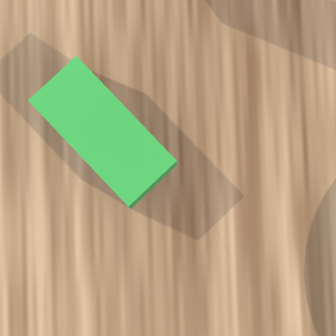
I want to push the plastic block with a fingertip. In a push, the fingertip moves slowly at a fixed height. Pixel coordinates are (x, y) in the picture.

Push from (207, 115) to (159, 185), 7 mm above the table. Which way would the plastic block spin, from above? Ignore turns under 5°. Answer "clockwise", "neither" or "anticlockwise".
clockwise
